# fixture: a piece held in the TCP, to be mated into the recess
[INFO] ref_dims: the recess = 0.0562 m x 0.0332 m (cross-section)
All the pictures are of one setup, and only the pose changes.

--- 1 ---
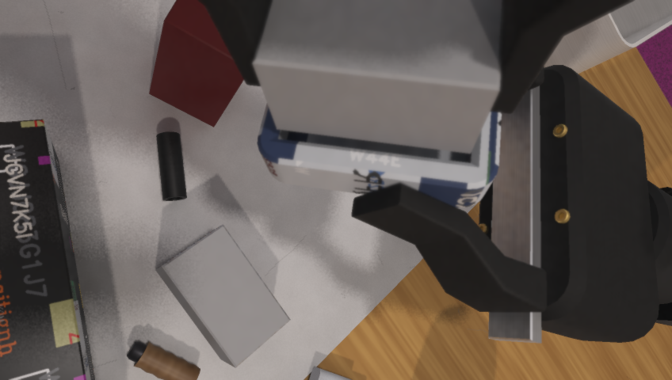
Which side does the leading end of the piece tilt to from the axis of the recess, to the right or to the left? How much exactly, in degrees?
0°
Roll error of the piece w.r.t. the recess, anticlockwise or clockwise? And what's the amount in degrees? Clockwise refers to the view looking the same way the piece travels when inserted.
0°
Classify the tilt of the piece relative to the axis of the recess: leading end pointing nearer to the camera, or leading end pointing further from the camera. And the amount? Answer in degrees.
0°
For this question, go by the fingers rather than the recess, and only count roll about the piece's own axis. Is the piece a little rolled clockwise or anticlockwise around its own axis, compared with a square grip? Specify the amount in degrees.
0°
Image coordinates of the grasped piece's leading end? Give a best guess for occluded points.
x=379, y=94
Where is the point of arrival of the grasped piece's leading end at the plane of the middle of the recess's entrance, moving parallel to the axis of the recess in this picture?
x=379, y=98
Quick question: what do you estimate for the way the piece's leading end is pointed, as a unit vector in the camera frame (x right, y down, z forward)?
[0.06, 0.37, 0.93]

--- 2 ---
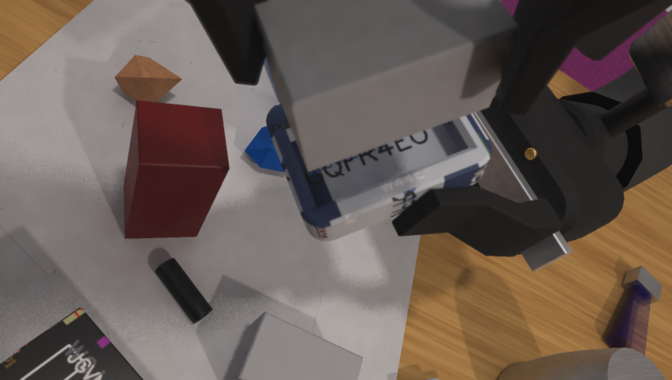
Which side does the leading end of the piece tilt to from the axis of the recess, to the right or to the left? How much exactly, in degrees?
Left, 2°
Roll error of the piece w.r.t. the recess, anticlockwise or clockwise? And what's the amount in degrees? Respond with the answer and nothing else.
Clockwise, 1°
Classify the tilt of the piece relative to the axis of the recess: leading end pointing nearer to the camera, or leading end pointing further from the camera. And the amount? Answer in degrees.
0°
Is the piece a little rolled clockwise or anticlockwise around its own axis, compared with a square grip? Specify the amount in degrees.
Anticlockwise, 31°
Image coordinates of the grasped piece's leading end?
x=378, y=97
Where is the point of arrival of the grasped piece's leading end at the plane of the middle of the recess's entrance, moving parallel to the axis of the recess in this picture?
x=378, y=143
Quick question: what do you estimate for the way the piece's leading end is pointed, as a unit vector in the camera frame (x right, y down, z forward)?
[0.05, 0.41, 0.91]
